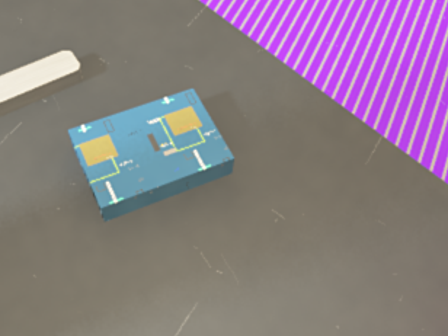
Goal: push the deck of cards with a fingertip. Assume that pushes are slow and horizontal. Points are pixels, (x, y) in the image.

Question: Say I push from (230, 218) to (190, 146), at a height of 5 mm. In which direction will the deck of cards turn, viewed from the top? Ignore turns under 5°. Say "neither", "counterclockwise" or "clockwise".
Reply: counterclockwise
